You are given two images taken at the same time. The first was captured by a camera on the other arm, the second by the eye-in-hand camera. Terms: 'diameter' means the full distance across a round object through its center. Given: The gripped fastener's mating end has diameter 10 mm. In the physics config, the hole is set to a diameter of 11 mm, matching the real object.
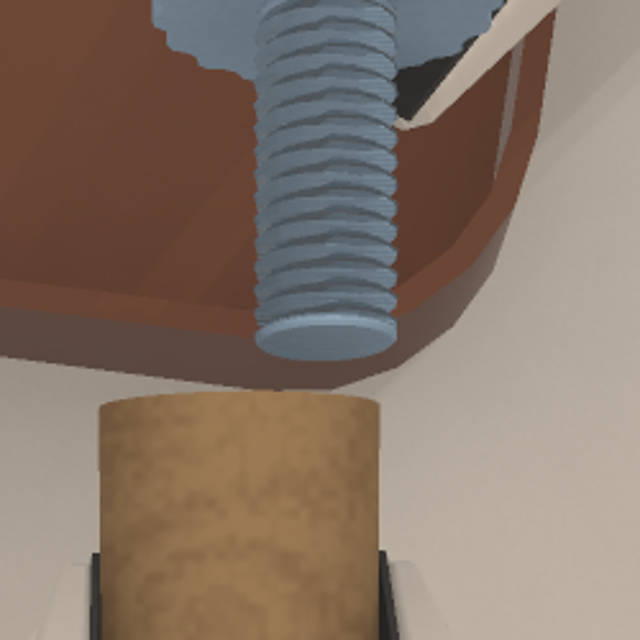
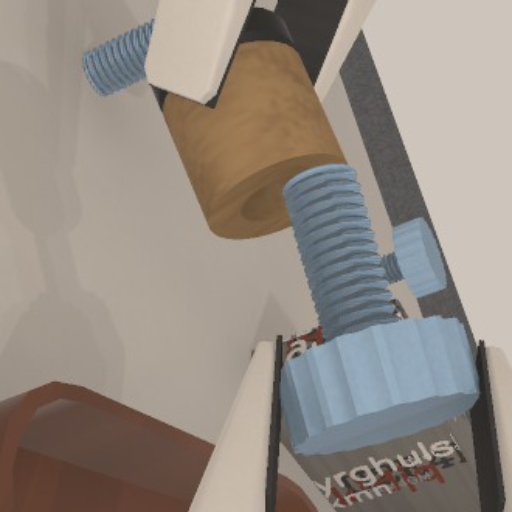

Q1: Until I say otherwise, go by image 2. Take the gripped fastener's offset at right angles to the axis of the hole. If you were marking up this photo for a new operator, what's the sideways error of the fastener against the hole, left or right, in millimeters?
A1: Right, 5.6 mm
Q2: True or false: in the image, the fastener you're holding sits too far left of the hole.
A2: False
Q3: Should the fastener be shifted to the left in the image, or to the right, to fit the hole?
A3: It should be shifted to the left.
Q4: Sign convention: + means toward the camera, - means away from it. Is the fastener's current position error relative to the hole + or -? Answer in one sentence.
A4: The error is +.
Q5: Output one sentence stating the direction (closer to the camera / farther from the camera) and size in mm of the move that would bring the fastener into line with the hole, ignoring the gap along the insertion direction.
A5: Move it 7.6 mm farther from the camera.
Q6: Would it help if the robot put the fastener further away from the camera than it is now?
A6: Yes
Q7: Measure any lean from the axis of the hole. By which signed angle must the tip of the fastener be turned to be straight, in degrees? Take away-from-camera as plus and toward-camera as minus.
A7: +2°
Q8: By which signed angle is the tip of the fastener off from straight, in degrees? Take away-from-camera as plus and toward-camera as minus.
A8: -2°
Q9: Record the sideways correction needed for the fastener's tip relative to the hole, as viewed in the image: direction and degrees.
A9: Left, 7°
